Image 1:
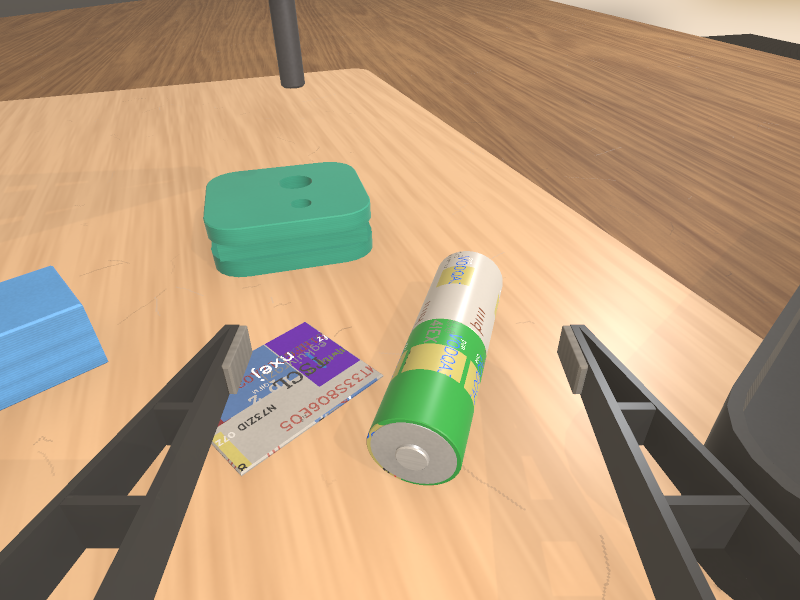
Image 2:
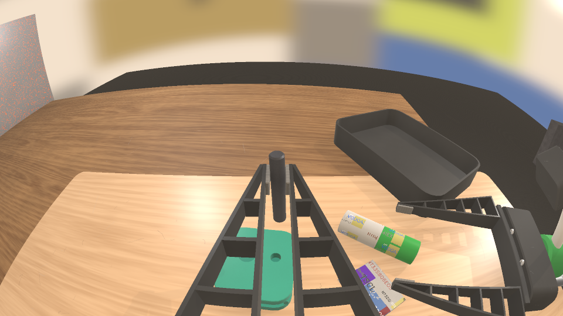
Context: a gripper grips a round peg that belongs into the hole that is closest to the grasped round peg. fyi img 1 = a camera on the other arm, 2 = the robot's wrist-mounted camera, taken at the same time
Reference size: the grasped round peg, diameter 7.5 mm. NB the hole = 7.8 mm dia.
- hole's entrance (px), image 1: (300, 203)
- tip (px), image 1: (293, 86)
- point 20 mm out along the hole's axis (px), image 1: (293, 149)
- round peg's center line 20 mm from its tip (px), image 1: (283, 14)
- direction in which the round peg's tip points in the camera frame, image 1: [0.02, 0.82, 0.57]
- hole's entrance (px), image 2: (275, 257)
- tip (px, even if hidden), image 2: (279, 218)
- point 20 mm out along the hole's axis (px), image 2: (274, 241)
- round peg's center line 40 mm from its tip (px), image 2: (277, 164)
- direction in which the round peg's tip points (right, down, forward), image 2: [0.04, 0.82, 0.57]
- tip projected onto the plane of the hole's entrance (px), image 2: (280, 254)
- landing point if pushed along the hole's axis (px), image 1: (308, 205)

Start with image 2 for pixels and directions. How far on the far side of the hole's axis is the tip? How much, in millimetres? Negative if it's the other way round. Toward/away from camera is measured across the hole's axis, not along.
+2.1

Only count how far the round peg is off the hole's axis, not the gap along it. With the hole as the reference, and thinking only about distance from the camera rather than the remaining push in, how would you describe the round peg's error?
Further from the camera than the target
